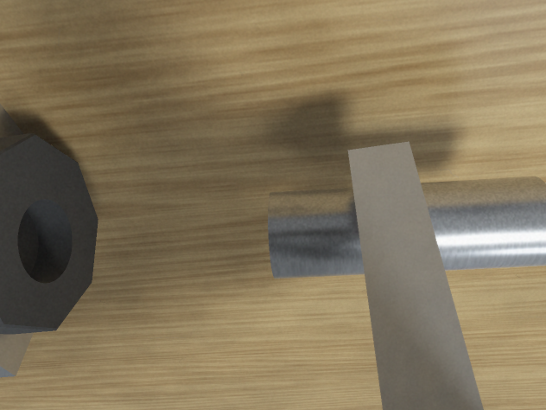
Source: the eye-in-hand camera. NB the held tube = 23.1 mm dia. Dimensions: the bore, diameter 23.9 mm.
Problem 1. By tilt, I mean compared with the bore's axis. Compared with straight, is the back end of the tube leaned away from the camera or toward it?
Away from the camera
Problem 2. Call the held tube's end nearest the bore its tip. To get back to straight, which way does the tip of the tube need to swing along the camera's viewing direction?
Away from the camera
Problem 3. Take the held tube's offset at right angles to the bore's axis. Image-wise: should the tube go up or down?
Up
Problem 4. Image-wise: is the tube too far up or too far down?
Too far down
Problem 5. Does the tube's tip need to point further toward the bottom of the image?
Yes
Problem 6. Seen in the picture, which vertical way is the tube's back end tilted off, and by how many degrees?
Down, 2.8°
